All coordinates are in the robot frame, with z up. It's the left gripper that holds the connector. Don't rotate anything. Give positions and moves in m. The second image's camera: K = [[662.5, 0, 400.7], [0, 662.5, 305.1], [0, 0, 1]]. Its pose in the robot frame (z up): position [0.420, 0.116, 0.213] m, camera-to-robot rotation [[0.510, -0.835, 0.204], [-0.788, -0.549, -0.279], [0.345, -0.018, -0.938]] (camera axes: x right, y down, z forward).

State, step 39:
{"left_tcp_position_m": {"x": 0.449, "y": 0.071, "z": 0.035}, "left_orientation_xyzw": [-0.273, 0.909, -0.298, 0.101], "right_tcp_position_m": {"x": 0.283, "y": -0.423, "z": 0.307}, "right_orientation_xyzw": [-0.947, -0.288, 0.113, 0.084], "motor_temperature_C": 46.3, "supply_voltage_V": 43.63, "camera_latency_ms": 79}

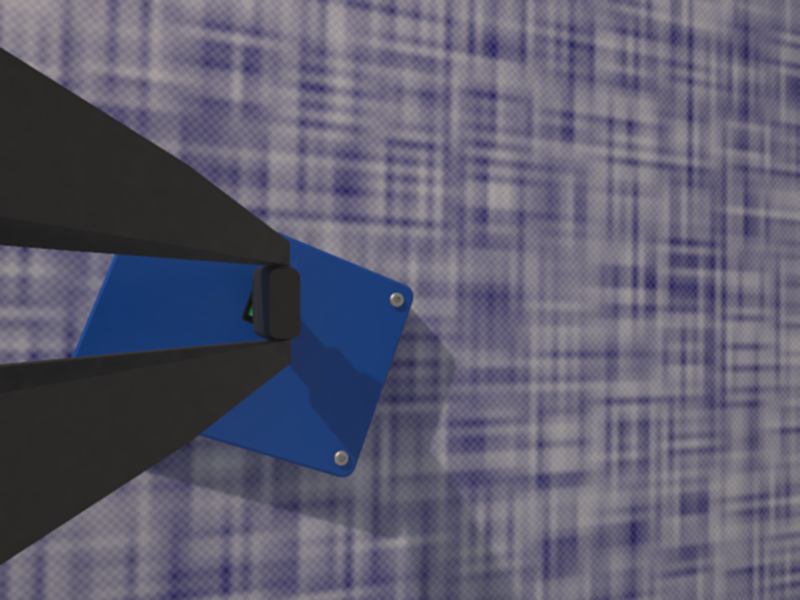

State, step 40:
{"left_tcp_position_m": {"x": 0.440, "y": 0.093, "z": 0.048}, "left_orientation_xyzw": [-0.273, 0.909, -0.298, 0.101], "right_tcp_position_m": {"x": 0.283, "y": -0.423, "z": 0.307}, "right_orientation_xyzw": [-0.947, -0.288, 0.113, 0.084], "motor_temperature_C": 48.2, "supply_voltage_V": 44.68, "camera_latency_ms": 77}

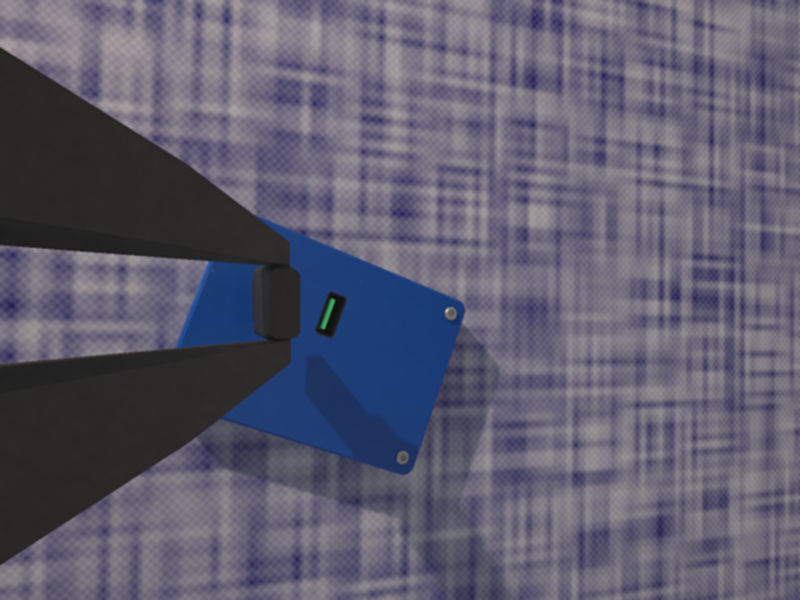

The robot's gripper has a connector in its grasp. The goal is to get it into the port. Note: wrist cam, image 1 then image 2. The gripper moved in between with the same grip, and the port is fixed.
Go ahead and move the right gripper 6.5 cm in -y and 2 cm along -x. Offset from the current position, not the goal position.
{"x": -0.020, "y": -0.065, "z": 0.000}
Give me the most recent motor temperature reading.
48.2 C
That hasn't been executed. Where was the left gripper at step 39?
{"x": 0.449, "y": 0.071, "z": 0.035}
